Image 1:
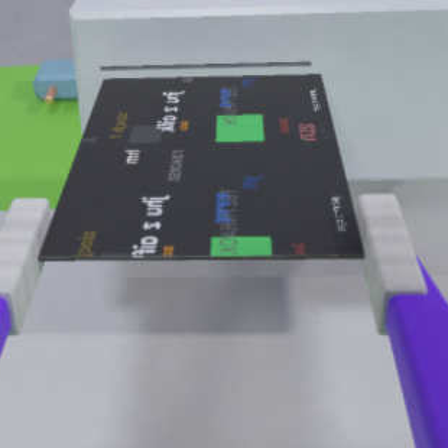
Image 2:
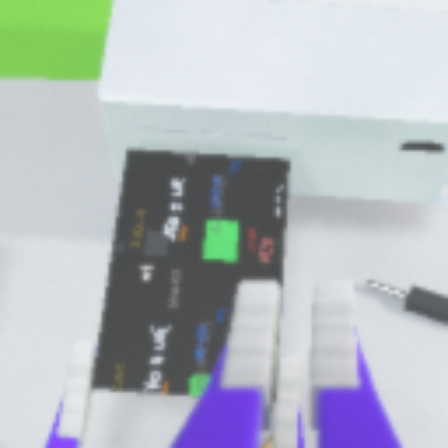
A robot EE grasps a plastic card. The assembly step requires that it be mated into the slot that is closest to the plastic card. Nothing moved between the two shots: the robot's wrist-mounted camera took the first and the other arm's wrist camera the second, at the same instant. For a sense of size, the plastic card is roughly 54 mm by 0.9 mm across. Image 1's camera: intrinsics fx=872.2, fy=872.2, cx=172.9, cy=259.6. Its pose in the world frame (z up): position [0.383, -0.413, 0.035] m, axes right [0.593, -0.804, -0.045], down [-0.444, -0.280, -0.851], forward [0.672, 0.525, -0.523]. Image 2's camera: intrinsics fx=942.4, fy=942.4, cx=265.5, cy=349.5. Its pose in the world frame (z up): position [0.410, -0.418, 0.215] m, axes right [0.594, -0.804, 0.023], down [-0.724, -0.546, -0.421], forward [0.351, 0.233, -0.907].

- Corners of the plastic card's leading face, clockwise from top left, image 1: (109, 78), (315, 73), (315, 77), (109, 81)
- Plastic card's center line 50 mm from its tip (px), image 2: (194, 287)
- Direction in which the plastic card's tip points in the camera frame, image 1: [0.06, -0.52, 0.85]
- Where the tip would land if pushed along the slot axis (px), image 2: (210, 132)
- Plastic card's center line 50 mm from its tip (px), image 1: (205, 164)
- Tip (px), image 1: (211, 77)
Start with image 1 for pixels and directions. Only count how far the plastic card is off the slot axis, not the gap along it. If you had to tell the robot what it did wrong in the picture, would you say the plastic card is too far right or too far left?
I'd say it's too far right.
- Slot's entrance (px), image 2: (205, 132)
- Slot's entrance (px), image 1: (204, 66)
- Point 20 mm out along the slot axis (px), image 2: (199, 182)
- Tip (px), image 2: (208, 154)
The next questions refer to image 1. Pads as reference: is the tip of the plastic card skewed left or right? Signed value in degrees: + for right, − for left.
0
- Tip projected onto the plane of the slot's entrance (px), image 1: (212, 65)
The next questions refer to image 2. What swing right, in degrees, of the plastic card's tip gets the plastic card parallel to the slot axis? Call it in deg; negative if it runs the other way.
0
